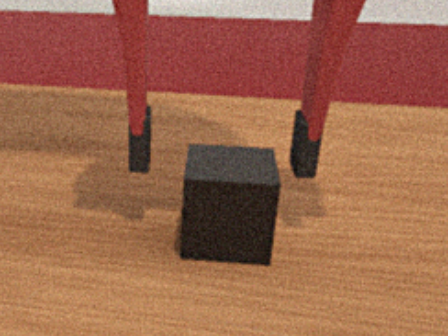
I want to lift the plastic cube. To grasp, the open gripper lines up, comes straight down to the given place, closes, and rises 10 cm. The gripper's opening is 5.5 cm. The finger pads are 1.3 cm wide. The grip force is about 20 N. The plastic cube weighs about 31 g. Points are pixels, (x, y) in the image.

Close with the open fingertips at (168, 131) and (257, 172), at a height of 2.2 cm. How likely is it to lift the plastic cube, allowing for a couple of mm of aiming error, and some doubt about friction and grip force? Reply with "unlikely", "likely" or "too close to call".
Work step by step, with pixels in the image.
Way in: a finger hits the plastic cube at (247, 153).
Answer: unlikely
